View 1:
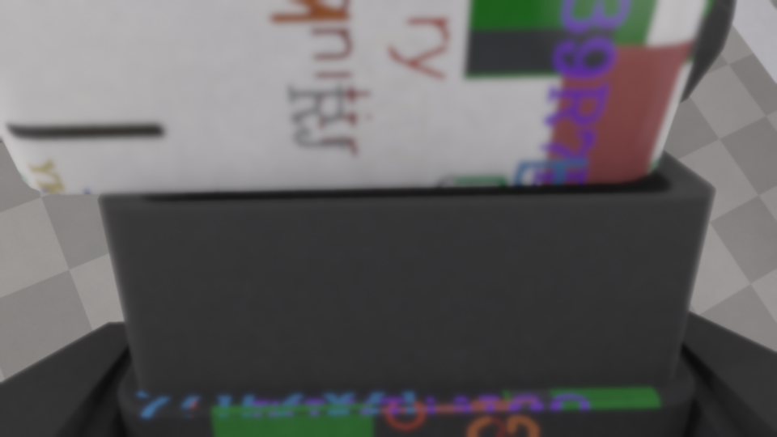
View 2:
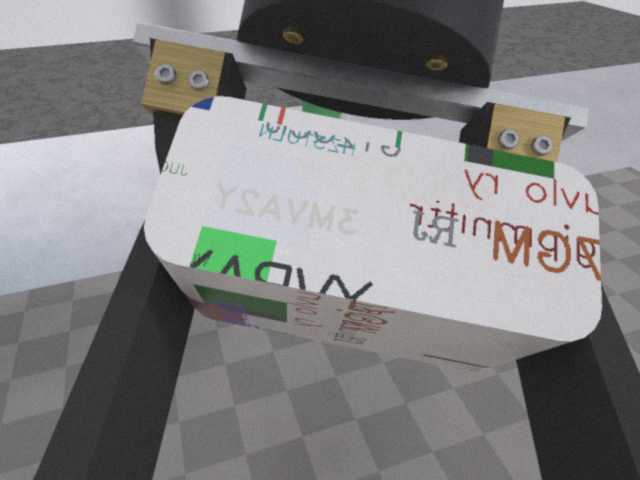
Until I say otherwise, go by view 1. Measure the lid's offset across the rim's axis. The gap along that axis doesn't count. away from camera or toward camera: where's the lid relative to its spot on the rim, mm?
away from camera, 4.7 mm
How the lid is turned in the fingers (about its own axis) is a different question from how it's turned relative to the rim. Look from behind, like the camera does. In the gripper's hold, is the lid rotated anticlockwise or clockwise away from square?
It's rotated clockwise by 7 degrees.
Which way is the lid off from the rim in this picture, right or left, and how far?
Left, 5.9 mm
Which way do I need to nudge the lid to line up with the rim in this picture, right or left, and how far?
Right, 5.9 mm
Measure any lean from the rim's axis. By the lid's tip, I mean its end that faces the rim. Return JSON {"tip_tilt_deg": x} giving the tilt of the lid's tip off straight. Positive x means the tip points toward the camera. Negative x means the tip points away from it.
{"tip_tilt_deg": -17}
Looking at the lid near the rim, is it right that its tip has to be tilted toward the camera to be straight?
Yes
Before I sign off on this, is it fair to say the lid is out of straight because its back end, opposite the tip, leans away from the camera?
No
